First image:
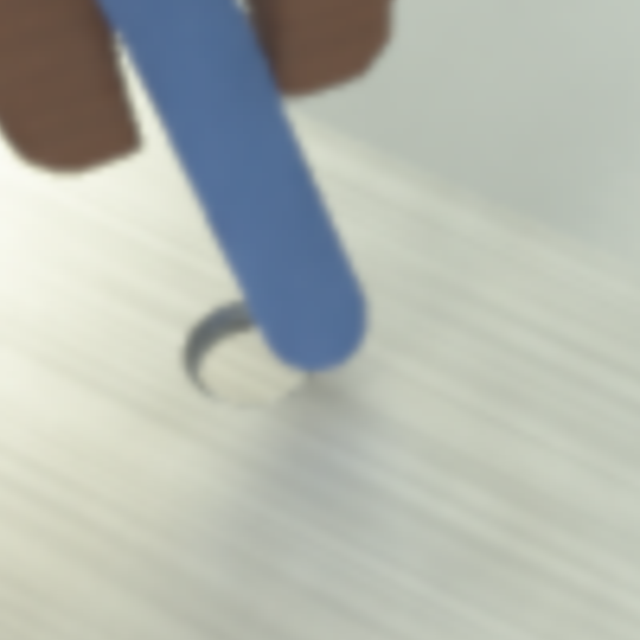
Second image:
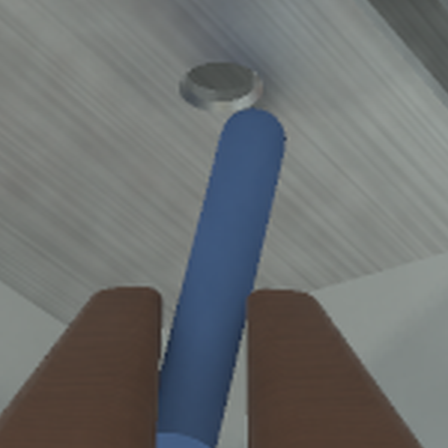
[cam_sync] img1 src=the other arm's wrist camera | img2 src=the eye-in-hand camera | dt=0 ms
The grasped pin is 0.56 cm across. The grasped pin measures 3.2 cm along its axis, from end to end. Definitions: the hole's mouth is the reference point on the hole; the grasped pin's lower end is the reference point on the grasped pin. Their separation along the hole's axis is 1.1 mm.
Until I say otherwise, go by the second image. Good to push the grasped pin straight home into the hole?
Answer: No. Tilt the grasped pin's tail end 11 deg right, pivoting on its tip. Move the grasped pin 3.3 mm left and 2.4 mm closer to the camera. Then push it straight in.
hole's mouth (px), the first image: (252, 351)
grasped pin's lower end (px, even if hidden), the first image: (327, 347)
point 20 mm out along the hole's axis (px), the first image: (212, 77)
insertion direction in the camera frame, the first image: [0.02, 0.64, 0.77]
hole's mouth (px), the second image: (220, 87)
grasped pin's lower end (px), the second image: (259, 115)
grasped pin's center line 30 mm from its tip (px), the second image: (183, 428)
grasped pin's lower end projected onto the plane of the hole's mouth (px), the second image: (259, 104)
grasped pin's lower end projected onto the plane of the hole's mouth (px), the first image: (329, 361)
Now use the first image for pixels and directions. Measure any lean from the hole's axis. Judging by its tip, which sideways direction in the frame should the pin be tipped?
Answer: Left
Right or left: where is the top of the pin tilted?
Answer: left
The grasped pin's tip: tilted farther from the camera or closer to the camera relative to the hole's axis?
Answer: farther
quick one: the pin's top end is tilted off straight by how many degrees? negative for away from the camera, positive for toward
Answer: +3°
